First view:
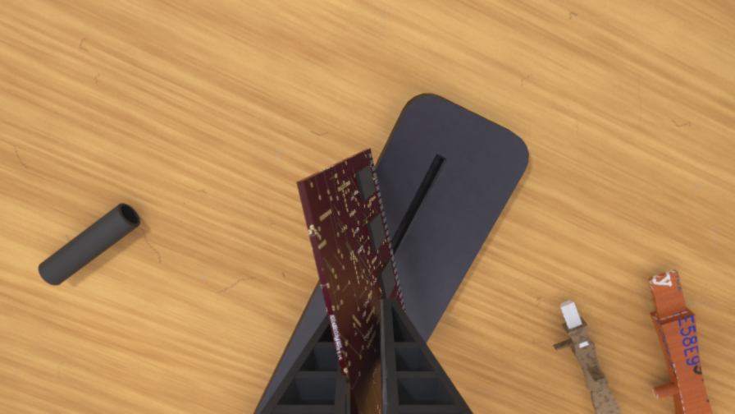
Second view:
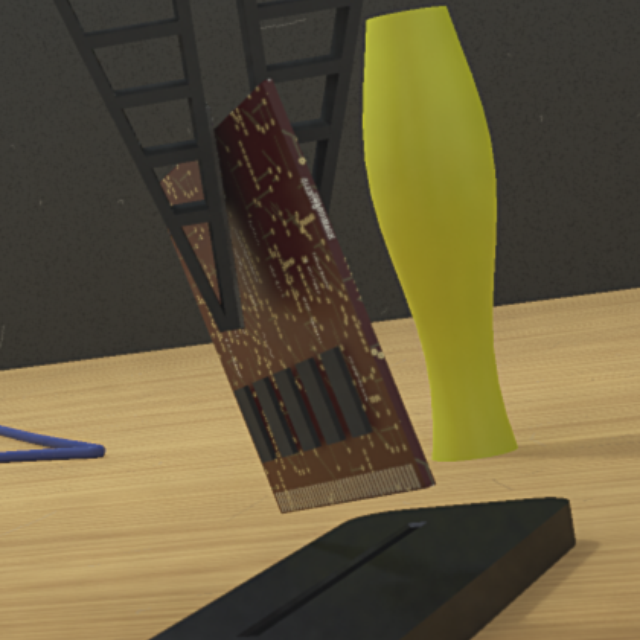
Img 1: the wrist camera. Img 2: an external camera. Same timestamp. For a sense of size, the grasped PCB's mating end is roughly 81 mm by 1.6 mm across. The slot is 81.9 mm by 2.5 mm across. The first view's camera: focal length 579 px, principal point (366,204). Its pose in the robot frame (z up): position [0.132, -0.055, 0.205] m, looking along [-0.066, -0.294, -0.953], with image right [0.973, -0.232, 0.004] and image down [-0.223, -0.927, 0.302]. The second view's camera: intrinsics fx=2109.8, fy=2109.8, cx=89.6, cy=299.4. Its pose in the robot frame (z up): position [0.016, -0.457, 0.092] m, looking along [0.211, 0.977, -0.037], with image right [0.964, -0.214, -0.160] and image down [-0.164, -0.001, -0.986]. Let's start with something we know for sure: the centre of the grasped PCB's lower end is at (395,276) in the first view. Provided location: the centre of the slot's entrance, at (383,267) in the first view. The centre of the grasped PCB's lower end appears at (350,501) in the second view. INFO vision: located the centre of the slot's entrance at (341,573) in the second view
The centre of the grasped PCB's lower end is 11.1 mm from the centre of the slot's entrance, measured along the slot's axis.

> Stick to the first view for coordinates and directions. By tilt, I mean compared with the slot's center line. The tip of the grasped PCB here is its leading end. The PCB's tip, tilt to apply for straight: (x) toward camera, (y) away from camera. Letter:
x
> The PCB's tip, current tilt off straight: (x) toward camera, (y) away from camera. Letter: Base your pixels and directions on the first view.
y
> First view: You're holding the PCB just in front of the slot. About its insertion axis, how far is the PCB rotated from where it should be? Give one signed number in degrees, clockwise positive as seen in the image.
-38.6°
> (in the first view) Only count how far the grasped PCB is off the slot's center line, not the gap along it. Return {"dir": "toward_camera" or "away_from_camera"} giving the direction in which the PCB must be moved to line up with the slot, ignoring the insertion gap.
{"dir": "away_from_camera"}
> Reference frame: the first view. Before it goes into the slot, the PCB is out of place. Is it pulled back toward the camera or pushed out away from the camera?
Pulled back
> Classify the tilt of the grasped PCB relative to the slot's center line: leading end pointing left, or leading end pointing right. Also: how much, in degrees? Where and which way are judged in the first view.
right, 11.8 deg
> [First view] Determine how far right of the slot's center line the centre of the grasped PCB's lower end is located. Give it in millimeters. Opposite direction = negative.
3.6
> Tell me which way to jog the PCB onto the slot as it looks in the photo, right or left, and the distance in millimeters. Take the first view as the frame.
Left, 3.6 millimeters
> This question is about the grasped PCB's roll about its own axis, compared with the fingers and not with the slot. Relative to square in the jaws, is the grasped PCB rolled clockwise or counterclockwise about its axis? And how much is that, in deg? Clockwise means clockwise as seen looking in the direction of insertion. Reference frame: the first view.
counterclockwise, 12.6 deg
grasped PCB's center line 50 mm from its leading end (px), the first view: (360,344)
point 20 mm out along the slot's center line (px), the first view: (385,295)
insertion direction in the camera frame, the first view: [0.00, -0.30, 0.95]
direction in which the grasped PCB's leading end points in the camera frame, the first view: [0.21, -0.19, 0.96]
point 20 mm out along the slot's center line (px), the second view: (322,451)
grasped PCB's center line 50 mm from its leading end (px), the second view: (236,217)
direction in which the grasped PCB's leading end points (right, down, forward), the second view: [0.37, 0.93, -0.07]
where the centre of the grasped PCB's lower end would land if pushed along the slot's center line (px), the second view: (360,568)
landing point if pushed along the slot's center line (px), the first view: (394,262)
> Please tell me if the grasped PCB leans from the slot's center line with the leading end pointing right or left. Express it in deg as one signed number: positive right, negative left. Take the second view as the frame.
12.9
